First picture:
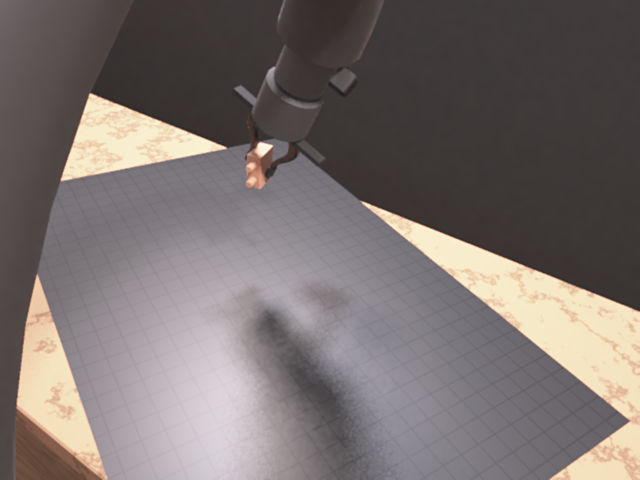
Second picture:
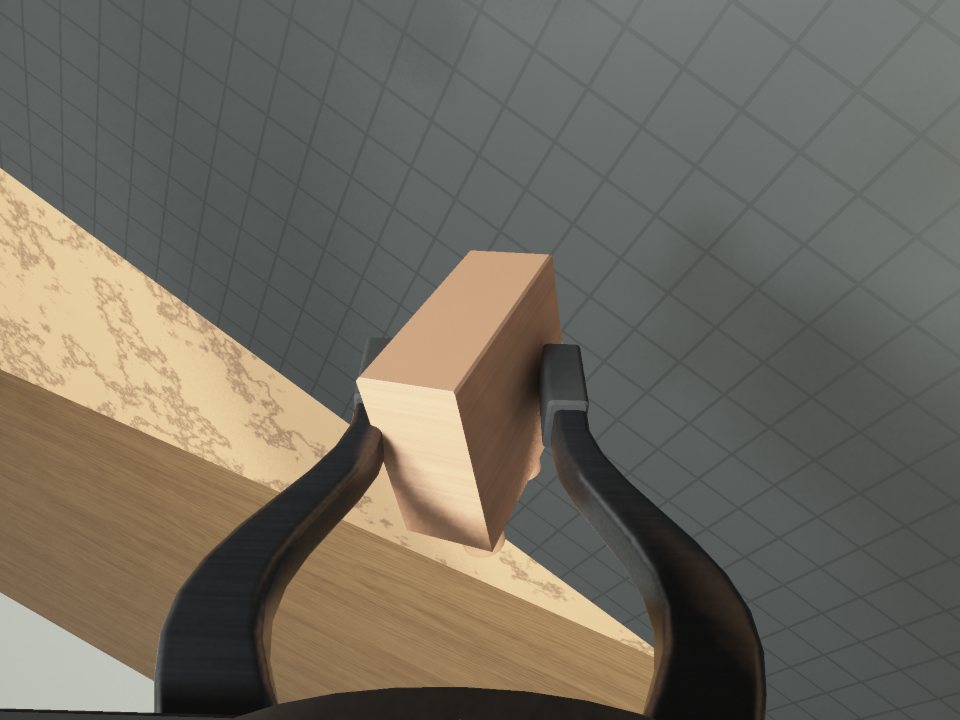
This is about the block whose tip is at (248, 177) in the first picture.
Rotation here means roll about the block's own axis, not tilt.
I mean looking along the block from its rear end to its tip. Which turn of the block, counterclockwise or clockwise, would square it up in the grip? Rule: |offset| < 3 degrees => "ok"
counterclockwise
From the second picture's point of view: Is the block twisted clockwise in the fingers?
yes
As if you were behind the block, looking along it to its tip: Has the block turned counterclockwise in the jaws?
no
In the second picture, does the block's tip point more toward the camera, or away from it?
away
